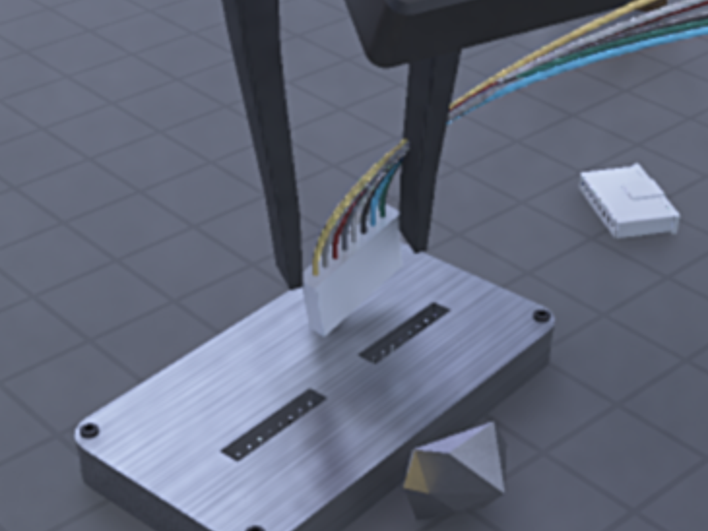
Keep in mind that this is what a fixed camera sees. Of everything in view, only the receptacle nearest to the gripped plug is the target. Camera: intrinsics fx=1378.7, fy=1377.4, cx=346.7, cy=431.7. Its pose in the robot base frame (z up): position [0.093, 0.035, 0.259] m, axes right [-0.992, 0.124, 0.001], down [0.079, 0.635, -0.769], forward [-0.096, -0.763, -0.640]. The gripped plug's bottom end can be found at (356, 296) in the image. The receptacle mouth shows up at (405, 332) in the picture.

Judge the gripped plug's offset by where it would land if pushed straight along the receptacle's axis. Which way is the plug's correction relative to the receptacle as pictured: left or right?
Right
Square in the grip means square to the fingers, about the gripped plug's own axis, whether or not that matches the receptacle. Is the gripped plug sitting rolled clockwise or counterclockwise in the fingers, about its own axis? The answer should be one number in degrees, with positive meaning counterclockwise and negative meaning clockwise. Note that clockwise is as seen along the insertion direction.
25.1
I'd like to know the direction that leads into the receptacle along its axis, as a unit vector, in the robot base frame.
[0.00, 0.00, -1.00]
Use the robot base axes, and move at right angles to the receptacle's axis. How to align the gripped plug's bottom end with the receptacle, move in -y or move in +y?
+y
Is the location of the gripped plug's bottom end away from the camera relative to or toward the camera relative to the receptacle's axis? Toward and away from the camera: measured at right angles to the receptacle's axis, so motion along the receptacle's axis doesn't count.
Away
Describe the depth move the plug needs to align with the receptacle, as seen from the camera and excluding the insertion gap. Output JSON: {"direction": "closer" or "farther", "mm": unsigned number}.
{"direction": "closer", "mm": 12}
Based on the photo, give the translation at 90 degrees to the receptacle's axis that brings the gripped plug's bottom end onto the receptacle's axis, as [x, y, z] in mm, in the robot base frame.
[-13.2, 14.0, 0.0]
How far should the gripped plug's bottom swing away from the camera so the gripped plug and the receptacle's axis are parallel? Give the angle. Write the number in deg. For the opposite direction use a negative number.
-14.6
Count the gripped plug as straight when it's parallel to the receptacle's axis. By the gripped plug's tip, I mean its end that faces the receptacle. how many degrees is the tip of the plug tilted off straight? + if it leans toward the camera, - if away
-14.6°
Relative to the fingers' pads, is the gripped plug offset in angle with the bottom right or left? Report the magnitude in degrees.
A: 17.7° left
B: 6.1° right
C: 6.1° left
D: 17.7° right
B
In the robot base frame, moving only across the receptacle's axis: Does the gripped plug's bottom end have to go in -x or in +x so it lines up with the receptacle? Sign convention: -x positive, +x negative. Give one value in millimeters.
13
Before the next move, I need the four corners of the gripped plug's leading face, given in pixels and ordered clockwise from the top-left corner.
(308, 327), (387, 256), (403, 266), (324, 337)
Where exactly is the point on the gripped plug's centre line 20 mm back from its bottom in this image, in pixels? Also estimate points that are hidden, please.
(350, 251)
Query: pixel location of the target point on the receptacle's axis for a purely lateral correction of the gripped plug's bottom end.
(405, 319)
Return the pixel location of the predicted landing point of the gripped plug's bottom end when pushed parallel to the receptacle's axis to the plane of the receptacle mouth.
(356, 309)
